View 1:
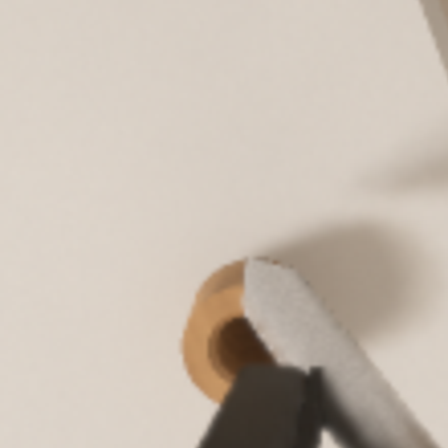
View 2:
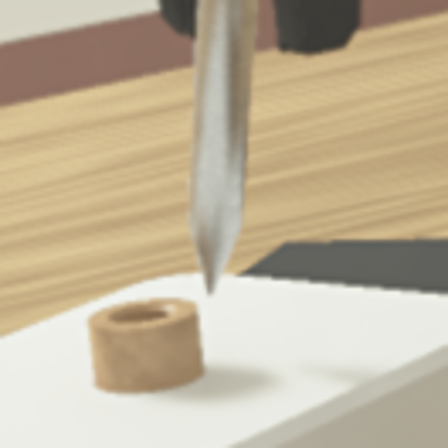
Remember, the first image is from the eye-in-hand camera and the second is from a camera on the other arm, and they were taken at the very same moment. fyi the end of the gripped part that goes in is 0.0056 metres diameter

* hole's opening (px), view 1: (250, 350)
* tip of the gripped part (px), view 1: (250, 263)
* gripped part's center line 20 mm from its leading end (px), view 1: (318, 355)
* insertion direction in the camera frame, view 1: [-0.03, -0.36, 0.93]
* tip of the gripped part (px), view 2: (210, 293)
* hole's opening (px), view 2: (142, 313)
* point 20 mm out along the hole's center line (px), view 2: (119, 112)
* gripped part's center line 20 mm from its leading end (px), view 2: (221, 114)
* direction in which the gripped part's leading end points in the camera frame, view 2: [0.02, 0.72, 0.69]
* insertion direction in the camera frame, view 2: [0.14, 0.90, 0.42]
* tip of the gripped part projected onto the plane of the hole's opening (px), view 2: (210, 296)
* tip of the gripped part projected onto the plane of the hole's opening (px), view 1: (250, 262)
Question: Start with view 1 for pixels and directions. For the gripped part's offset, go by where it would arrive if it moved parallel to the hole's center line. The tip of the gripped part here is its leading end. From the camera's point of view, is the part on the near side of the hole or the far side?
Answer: The near side.
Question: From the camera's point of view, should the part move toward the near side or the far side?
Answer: Toward the far side.
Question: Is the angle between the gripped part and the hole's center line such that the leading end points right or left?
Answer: left
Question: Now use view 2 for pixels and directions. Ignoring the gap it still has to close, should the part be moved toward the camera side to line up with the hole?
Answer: Yes
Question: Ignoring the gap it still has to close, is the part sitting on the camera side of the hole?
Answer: No
